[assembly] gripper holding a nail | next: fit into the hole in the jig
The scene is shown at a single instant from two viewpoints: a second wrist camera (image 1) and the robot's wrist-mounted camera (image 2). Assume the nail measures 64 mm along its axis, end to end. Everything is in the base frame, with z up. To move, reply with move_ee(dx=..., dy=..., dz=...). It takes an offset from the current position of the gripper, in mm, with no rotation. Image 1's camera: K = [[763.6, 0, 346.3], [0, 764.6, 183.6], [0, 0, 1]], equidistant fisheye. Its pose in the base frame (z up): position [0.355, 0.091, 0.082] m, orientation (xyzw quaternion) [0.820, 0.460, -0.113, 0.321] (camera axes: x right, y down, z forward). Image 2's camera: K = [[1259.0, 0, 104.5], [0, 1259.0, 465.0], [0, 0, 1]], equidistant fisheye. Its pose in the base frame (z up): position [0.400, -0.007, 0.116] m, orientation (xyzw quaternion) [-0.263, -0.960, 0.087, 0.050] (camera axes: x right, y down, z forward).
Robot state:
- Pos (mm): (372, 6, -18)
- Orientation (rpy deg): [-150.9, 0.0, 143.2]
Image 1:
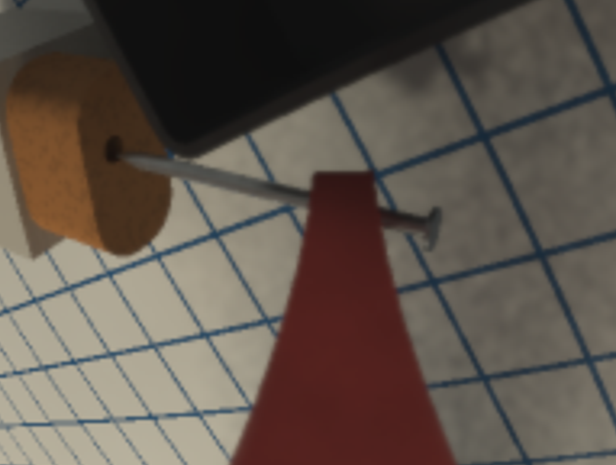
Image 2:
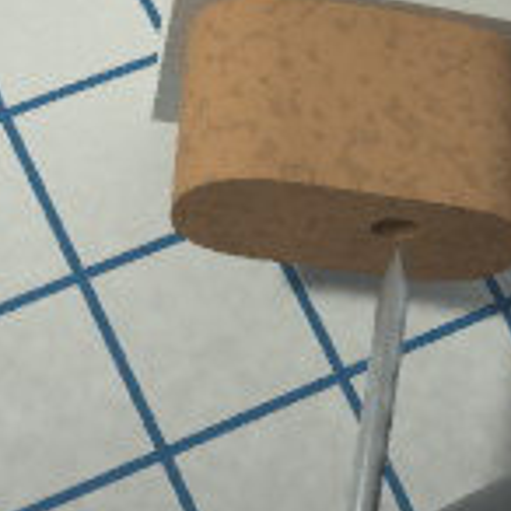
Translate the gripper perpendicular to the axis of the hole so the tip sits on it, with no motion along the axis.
move_ee(dx=0, dy=0, dz=-2)
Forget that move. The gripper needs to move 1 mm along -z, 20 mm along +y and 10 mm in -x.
move_ee(dx=-10, dy=20, dz=-1)
